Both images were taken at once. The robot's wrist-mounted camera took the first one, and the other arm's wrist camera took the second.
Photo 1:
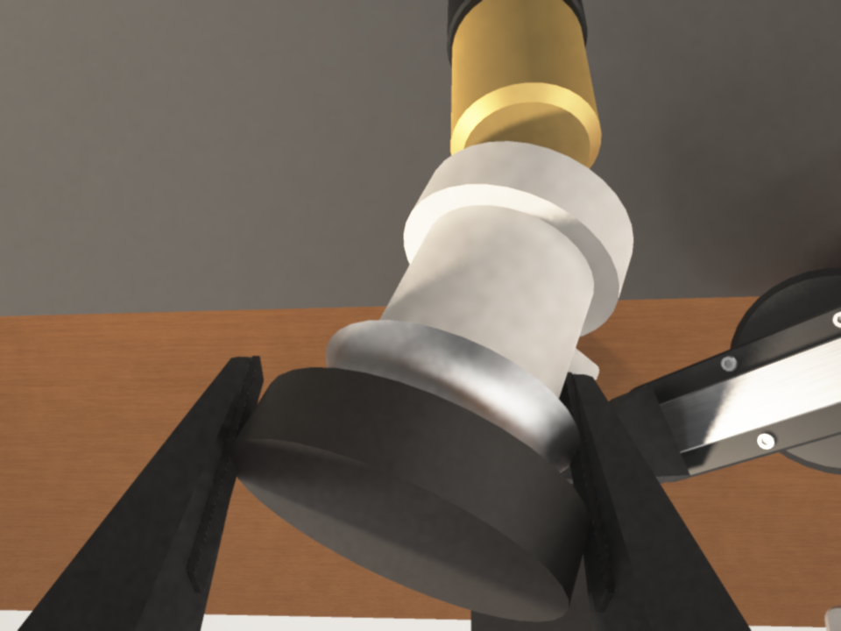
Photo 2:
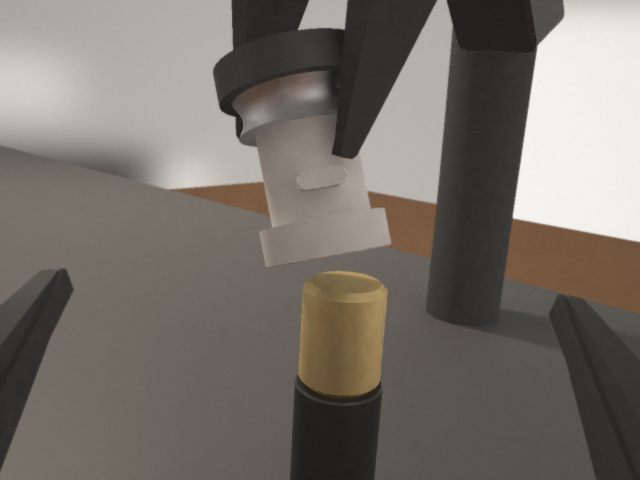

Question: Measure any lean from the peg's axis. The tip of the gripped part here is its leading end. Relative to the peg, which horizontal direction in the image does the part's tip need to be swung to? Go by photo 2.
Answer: Left

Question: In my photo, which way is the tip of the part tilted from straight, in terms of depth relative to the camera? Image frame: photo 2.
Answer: Toward the camera

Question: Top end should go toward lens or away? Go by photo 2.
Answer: toward

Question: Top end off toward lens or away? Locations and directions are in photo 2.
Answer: away

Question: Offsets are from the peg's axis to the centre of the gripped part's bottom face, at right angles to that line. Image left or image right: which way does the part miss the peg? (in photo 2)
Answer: Image left

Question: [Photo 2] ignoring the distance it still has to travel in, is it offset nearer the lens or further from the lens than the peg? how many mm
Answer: nearer the lens, 6 mm

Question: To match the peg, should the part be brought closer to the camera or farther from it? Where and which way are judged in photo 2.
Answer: Farther
